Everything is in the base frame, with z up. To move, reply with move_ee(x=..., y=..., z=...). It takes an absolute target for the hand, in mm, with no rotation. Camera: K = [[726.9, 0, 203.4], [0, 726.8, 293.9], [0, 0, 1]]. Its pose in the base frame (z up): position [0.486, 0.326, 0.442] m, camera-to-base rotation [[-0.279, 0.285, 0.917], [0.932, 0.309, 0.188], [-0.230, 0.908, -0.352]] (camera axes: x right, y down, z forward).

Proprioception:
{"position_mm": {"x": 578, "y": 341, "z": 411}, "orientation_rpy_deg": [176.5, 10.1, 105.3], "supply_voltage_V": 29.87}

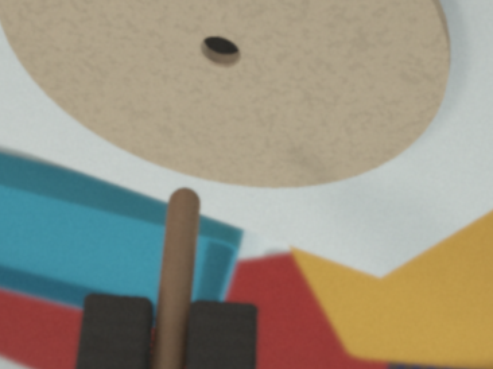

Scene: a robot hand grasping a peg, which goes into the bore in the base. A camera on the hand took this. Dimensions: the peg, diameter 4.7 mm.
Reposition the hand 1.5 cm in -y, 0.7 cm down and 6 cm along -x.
move_ee(x=518, y=326, z=404)
